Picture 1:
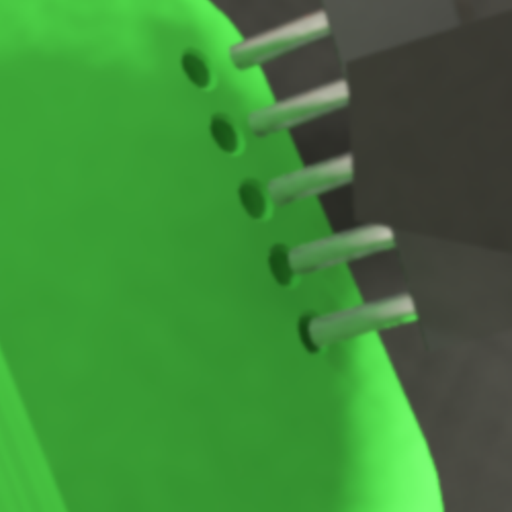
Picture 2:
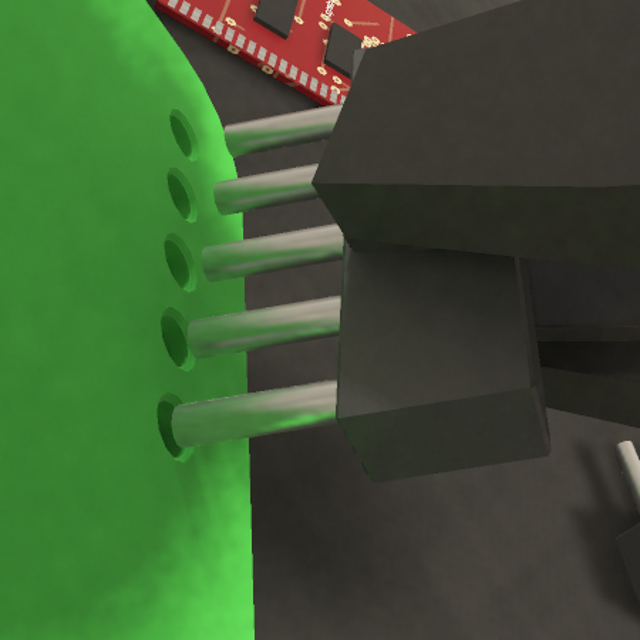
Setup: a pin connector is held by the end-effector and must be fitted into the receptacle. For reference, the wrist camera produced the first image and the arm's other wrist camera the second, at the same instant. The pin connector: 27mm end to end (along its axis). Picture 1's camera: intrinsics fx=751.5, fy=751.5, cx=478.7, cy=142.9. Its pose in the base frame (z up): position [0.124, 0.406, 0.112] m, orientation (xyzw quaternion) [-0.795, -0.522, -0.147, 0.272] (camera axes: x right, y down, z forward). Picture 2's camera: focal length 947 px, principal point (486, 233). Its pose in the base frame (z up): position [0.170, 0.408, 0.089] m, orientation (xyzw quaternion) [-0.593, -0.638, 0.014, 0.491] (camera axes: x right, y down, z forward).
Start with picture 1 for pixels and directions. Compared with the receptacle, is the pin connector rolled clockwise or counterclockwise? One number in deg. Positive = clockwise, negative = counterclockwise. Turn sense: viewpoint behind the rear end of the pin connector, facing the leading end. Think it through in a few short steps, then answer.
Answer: Across its leading end, its midline runs from (233, 45) to (320, 346)
Matched to the receptacle, that would run from (228, 44) to (325, 343)
So it's rolled about 4° clockwise
So: 4
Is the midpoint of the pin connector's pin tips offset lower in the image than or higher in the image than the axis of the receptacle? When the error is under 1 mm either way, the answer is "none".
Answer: none
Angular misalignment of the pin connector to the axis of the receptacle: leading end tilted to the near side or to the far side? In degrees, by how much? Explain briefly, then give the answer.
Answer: If it were straight, the pin connector would be seen about 56° from end-on
It's seen about 62° from end-on
Its rear end leans 62 - 56 = 6° to the far side, so its leading end points to the near side
So: near side, 6°
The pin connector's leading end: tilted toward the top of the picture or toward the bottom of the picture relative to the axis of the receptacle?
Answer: up
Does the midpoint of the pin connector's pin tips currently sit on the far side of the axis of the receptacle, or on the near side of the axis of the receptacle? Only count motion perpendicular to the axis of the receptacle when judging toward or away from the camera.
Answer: far side
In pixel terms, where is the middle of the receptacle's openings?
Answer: (256, 199)
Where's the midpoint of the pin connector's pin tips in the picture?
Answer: (276, 193)
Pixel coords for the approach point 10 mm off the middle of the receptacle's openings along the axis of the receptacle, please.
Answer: (327, 163)
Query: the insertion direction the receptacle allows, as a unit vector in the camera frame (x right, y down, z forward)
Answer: [-0.85, 0.41, 0.33]
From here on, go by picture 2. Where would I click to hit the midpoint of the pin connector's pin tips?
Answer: (209, 264)
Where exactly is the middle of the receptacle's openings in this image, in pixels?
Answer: (181, 262)
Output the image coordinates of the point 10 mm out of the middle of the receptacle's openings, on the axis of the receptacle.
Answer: (289, 224)
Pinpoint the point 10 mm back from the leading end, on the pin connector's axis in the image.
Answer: (322, 244)
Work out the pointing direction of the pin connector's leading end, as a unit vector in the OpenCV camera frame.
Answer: [-0.98, 0.17, 0.08]
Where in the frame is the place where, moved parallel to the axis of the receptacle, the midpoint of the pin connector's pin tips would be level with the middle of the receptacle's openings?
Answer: (187, 271)
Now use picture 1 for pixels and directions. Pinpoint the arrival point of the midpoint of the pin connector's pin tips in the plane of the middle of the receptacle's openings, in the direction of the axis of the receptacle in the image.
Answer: (263, 199)
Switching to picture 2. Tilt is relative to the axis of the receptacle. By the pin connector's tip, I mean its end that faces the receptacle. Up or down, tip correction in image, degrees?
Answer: Down 9°
